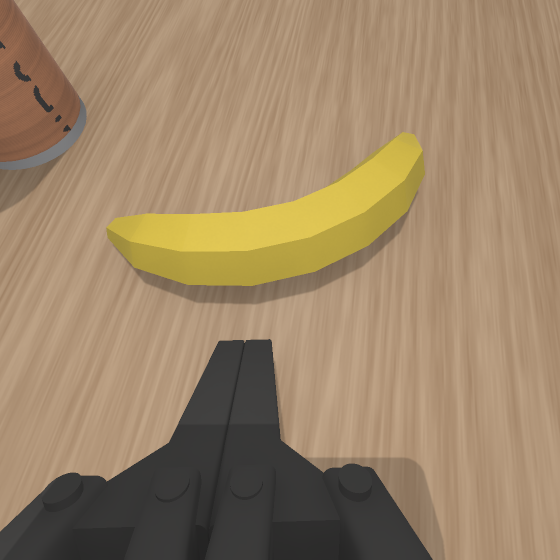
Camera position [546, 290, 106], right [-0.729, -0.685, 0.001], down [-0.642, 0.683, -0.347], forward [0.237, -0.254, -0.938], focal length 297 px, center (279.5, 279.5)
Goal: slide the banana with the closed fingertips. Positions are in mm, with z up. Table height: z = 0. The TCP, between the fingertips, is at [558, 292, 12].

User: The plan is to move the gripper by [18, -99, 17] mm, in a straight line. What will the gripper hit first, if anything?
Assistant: The banana

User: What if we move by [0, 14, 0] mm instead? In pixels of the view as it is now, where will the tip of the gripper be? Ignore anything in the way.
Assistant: [214, 404]
